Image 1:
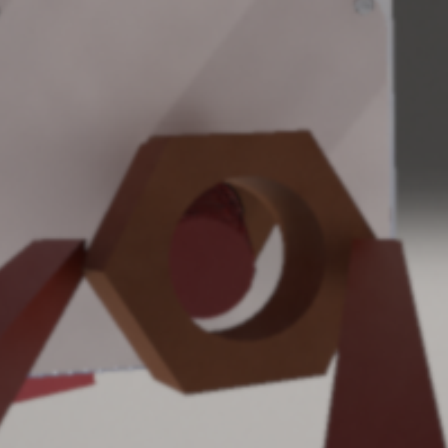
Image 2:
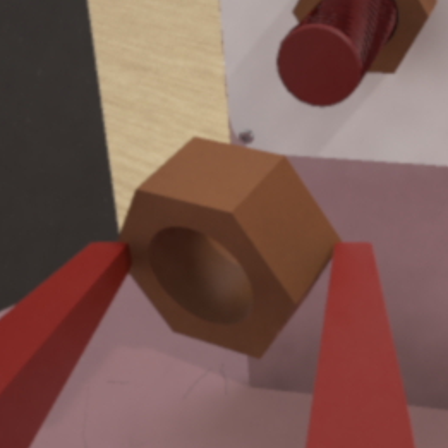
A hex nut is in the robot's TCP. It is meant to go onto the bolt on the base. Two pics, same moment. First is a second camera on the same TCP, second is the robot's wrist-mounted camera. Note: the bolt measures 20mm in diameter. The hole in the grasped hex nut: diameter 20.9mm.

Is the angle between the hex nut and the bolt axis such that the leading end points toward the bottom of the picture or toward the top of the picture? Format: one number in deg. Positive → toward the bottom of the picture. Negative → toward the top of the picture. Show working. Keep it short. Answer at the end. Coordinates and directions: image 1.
Leading end at (212, 255)
10 mm back along its center line: (233, 256)
If it were straight, that would be at (215, 272)
The difference has a component of 13.8 px toward the top of the picture
At about 7.41 px/mm, that's 13.8 / 7.41 = 1.9 mm
Its tail end leans asin(1.9 / 10) = 11° that way, so its leading end points toward the bottom of the picture
Answer: 11

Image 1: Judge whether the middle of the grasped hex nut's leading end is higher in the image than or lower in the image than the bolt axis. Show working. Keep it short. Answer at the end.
Leading end at (212, 255), bolt at (201, 268)
Gap along the axis ≈ 46.9 mm
Pushed straight on, it lands at (202, 194)
Its miss has a component of 74.2 px toward the top of the picture
Scale that way ≈ 5.53 px/mm
Offset = 74.2 / 5.53 = 13.4 mm
Answer: higher

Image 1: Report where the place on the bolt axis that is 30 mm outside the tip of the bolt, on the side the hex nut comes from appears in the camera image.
(206, 315)

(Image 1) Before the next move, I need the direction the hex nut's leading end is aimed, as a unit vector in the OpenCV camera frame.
[-0.43, 0.09, 0.90]

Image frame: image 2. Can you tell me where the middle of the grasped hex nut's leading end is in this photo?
(252, 218)

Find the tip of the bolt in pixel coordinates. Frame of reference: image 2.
(317, 67)

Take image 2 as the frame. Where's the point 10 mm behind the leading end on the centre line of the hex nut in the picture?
(222, 251)

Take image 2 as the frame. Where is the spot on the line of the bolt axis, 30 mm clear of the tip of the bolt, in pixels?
(278, 116)

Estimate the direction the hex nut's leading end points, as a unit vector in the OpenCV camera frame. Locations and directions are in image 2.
[0.43, -0.52, 0.74]

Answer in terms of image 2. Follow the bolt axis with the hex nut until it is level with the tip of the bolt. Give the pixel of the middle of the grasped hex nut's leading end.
(317, 123)

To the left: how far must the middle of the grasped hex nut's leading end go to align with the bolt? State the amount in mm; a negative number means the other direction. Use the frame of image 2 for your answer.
-0.4

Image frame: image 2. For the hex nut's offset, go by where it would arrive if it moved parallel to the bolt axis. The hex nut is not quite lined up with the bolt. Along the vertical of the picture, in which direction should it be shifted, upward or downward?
Upward
